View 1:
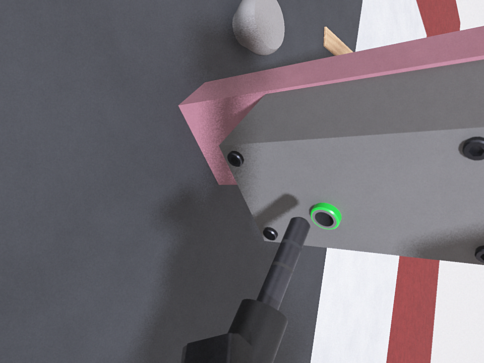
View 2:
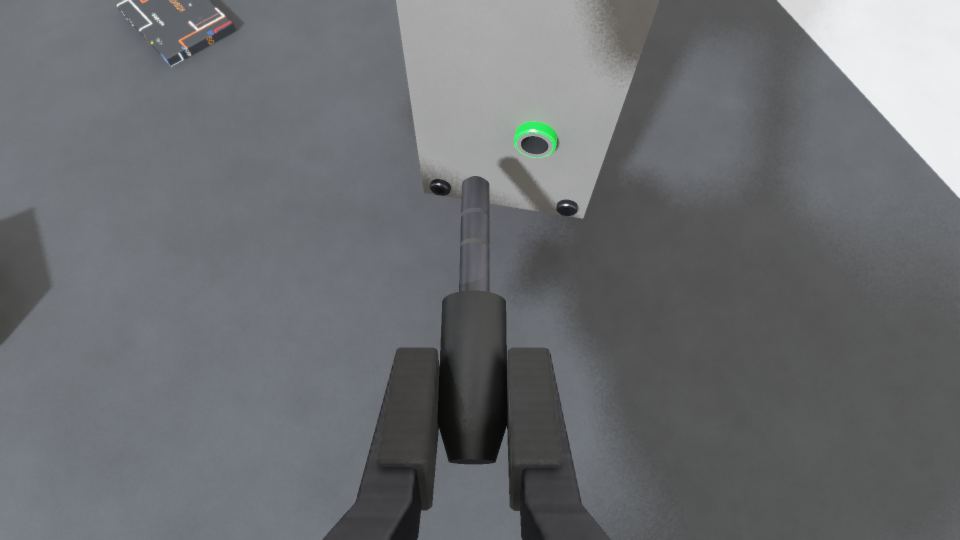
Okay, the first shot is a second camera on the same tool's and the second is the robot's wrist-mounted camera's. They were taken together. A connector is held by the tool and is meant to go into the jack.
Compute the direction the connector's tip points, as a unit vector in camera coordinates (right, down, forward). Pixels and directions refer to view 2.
[0.01, -0.90, 0.43]
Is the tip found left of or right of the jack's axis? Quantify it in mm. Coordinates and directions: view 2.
12 mm left
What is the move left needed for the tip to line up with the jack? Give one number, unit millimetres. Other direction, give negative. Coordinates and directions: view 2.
-12
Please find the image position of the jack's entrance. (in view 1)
[324, 219]
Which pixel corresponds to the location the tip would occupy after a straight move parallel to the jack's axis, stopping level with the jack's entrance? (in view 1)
[317, 192]
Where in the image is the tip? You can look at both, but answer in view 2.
[475, 181]
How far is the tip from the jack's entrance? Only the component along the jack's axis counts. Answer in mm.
14 mm
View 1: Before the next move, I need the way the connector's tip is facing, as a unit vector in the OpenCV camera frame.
[0.41, -0.74, 0.53]
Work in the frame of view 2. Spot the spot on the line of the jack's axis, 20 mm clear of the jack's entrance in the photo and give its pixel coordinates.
[522, 215]
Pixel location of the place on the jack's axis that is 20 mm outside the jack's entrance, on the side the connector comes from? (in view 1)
[302, 262]
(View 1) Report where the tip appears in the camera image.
[301, 221]
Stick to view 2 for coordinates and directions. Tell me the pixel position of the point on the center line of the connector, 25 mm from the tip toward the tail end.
[474, 280]
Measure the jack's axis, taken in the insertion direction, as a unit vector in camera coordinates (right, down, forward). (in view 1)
[0.48, -0.62, 0.63]
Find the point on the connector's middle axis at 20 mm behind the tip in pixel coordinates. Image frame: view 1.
[277, 278]
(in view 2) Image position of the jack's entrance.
[534, 145]
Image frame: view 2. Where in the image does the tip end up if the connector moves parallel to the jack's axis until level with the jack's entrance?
[486, 135]
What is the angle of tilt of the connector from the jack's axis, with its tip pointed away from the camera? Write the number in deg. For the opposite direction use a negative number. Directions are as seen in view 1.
-8.3
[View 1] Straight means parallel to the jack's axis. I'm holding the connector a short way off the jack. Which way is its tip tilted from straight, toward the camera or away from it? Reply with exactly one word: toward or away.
toward
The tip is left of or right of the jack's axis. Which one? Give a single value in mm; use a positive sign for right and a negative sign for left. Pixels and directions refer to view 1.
-6
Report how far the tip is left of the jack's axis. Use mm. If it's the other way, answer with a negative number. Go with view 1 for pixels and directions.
6
